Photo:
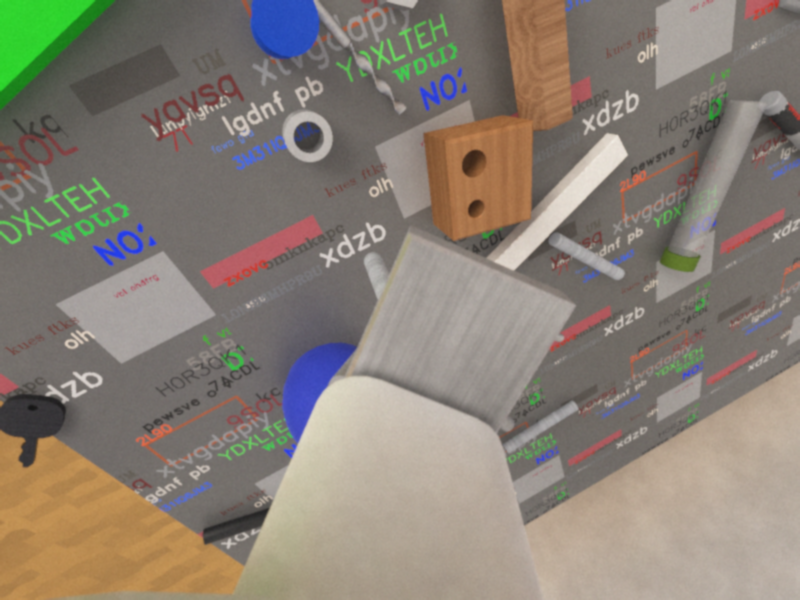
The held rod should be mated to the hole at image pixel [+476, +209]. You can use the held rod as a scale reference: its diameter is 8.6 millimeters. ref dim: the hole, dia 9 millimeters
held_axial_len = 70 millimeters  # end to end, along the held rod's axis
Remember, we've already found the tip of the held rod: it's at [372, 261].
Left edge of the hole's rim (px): [468, 210]
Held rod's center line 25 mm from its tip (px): [381, 281]
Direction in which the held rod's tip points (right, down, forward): [-0.21, -0.42, 0.88]
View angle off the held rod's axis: 22°
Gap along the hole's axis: 2 mm
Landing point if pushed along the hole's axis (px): [372, 259]
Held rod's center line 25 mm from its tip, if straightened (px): [388, 284]

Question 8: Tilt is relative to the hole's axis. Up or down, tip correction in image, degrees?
Up 3°

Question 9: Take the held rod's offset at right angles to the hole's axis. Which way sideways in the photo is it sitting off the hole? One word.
left

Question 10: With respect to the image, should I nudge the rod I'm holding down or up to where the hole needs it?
up

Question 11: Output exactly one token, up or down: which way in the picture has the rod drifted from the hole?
down

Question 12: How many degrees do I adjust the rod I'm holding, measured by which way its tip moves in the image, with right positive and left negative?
-6°

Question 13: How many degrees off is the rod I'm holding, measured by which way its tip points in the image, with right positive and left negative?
6°
